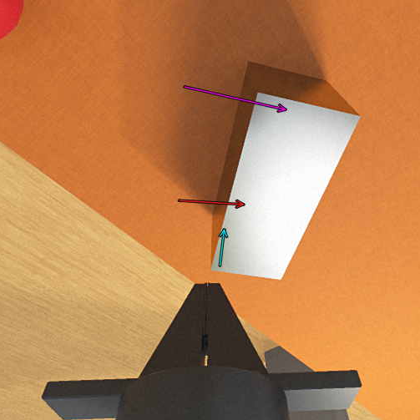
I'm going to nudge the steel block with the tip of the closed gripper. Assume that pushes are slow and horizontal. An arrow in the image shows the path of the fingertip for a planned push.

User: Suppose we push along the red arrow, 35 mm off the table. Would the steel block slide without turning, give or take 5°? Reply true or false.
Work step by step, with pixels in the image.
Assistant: The push goes from (179, 200) to (243, 204).
In the image, it goes mostly right.
The center of mass is at (265, 180).
The push's line passes below the center of mass.
Pushing right, below the center of mass, turns it counterclockwise.
Answer: false
